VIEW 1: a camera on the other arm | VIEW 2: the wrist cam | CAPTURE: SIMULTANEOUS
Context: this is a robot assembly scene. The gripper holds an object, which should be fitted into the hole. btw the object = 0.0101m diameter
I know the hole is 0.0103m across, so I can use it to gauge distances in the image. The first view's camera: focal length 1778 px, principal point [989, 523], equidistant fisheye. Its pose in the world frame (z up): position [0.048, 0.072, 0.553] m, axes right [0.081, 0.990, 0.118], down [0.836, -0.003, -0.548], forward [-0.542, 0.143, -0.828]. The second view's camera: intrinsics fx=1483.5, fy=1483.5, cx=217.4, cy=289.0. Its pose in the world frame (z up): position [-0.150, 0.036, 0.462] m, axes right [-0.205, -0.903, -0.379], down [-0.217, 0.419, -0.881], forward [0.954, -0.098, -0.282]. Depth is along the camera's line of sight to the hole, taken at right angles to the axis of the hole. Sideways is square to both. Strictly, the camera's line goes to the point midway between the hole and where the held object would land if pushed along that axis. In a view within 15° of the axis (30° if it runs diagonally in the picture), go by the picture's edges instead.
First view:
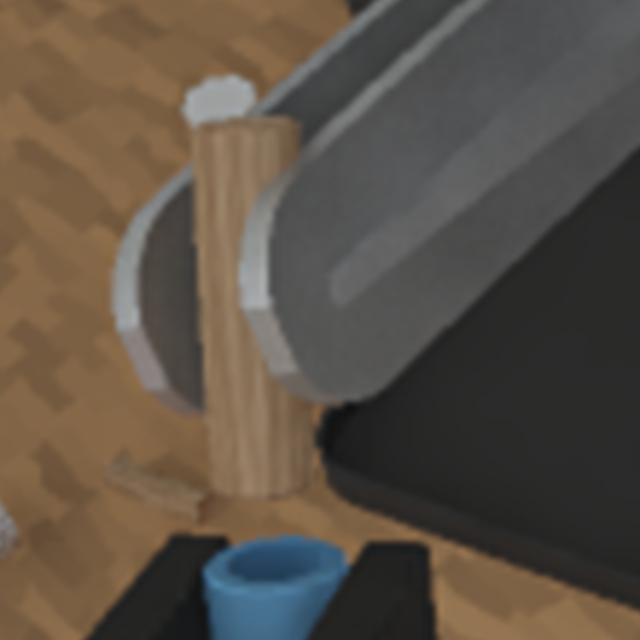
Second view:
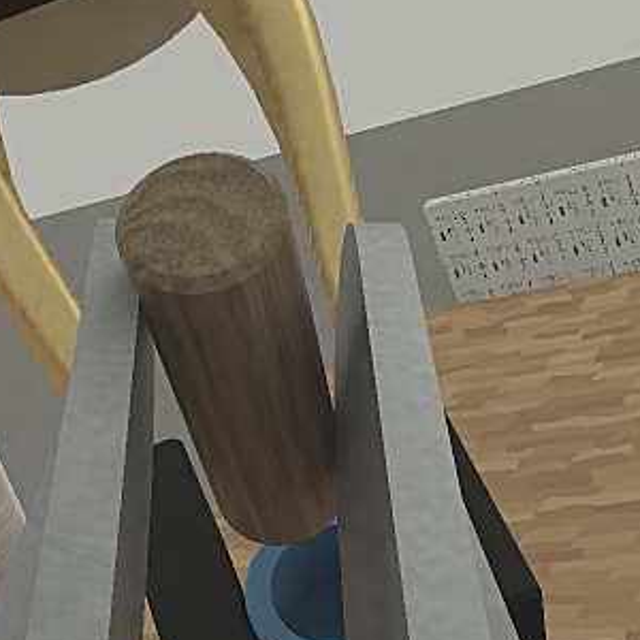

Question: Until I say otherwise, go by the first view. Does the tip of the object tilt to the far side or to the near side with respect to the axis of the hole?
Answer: Near side
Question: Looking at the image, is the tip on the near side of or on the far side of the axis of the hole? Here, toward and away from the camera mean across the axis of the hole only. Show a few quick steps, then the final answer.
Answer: The first view: tip at [265, 487], hole at [275, 562]
The second view: tip at [282, 488], hole at [334, 583]
Let g be the gap along the axis, d the offset away from the first view's camera, and s the offset to the right in the first view
s ≈ -0.3 mm
In the first view it looks 7.1 mm out along the axis: 0.93 g + 0.37 d = 7.1
In the second view it looks 7.9 mm out along the axis: 0.44 g - 0.8 d - 0.4 s = 7.9
Solving: g = 9.4 mm, d = -4.5 mm
Answer: Near side
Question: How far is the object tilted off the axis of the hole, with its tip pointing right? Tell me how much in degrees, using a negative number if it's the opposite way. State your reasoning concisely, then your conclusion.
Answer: Tip at [265, 487]
30 mm back along its center line: [247, 172]
If it were straight, that would be at [243, 174]
The difference has a component of 3.8 px right
At about 10.79 px/mm, that's 3.8 / 10.79 = 0.4 mm
Its tail end leans asin(0.4 / 30) = 1° that way, so its tip points left
Answer: -1
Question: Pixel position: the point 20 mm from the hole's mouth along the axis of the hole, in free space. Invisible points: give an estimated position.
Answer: [258, 367]
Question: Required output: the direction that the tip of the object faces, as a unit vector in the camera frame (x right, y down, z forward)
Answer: [-0.04, 0.95, 0.31]
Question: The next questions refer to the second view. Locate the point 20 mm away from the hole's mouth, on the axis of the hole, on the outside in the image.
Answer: [296, 456]
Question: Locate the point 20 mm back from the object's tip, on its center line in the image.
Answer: [240, 349]
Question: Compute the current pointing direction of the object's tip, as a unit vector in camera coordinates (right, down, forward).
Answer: [0.17, 0.56, 0.81]
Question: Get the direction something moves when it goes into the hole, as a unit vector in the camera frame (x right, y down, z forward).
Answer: [0.19, 0.59, 0.78]
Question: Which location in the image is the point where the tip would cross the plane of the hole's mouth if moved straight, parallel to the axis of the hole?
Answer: [301, 544]
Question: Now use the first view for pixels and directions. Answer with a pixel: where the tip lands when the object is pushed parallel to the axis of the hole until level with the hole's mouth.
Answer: [274, 579]
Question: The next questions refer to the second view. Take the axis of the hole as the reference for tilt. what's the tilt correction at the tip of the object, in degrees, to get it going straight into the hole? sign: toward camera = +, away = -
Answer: +3°
